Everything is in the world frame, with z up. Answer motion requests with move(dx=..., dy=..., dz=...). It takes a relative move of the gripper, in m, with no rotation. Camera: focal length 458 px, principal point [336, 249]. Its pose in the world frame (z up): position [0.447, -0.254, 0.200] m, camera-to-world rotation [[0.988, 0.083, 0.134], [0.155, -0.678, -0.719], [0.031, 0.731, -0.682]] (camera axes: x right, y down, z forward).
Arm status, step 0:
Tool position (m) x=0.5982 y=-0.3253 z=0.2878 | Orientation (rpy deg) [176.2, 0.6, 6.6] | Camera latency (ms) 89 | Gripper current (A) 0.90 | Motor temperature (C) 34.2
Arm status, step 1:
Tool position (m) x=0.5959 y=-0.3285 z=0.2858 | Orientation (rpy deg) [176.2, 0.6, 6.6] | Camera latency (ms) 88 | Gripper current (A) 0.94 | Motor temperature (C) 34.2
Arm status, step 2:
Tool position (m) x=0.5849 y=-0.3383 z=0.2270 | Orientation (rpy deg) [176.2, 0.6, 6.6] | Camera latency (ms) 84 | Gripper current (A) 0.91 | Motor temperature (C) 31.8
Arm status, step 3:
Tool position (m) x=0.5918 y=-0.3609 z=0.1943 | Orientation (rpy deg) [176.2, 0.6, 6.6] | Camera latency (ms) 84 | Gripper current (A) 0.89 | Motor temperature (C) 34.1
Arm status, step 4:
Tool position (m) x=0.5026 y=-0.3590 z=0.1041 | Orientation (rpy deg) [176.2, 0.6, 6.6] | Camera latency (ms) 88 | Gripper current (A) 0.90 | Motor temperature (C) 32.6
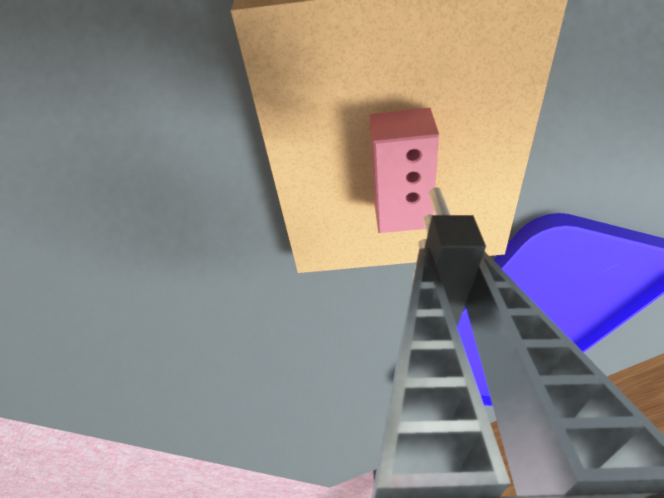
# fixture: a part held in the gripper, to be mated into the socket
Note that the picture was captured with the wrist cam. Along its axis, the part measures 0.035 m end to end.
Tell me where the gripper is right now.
x=0.5026 y=-0.3590 z=0.1041
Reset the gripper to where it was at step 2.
move(dx=0.0823, dy=0.0207, dz=0.1229)
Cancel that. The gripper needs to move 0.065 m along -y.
move(dx=0.0000, dy=-0.0650, dz=0.0000)
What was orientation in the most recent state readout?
[176.2, 0.6, 6.6]
